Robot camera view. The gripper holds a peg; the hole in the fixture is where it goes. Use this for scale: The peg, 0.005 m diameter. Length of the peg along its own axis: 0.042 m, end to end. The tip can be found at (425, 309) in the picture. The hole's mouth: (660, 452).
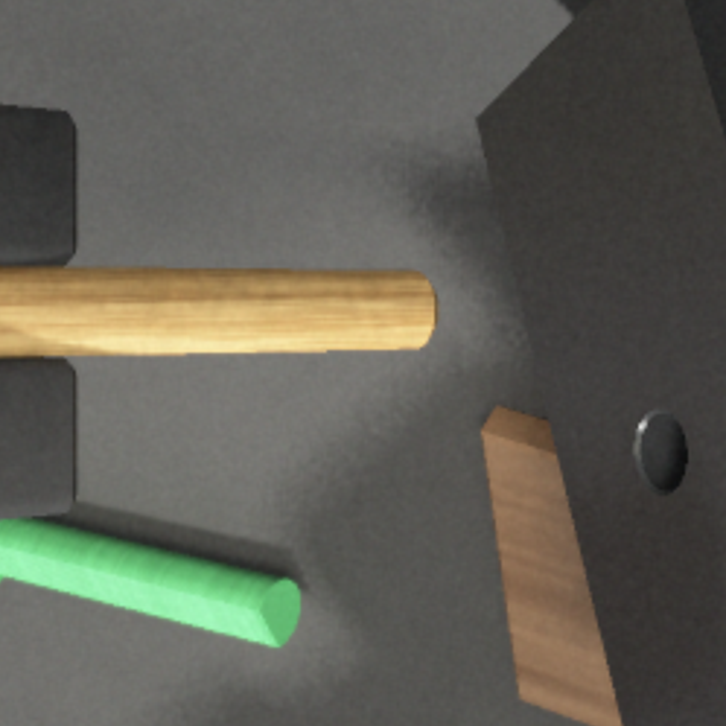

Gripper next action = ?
Move the peg 1.00 cm toward the bottom of the picture and 0.12 cm to the near side. Then push it straight in.
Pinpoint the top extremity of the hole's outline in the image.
(659, 413)
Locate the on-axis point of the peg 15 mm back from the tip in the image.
(204, 310)
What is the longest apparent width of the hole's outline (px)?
78
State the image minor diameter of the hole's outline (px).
48
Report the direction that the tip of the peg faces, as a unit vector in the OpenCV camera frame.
[0.81, 0.00, 0.58]
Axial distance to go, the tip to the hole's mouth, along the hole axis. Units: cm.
1.78 cm
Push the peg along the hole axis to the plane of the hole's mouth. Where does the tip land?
(644, 309)
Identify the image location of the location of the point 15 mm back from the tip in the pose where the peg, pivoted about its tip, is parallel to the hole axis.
(203, 309)
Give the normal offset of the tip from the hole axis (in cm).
1.01
